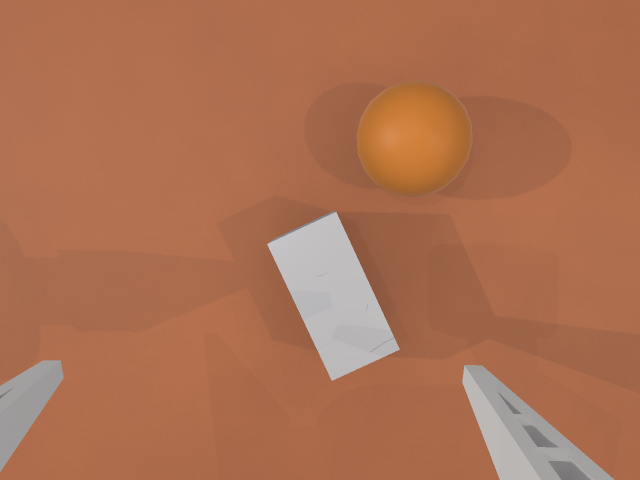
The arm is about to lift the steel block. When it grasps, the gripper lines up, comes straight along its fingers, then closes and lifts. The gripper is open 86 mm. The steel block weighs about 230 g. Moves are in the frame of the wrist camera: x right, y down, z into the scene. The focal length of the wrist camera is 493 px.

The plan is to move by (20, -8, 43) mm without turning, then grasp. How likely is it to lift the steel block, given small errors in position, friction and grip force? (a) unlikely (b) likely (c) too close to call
c

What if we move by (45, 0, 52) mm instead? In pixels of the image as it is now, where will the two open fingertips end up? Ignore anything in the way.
(287, 326) and (555, 330)
